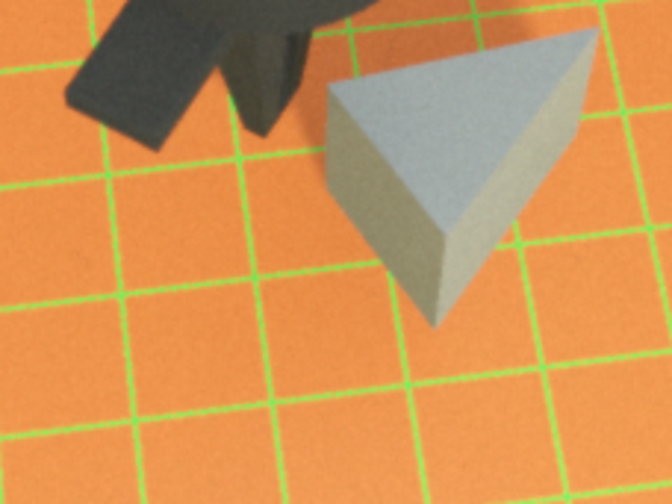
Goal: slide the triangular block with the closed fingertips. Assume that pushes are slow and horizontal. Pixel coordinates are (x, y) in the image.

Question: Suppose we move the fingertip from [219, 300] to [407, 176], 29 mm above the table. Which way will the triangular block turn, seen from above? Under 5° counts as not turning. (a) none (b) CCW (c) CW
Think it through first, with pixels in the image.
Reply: In the image, it goes mostly right.
The center of mass is at [452, 167]. Projected to the push's height, it's at [454, 146].
The push's line passes through the center of mass.
Pushing right, through the center of mass, slides it with almost no turn.
Answer: a
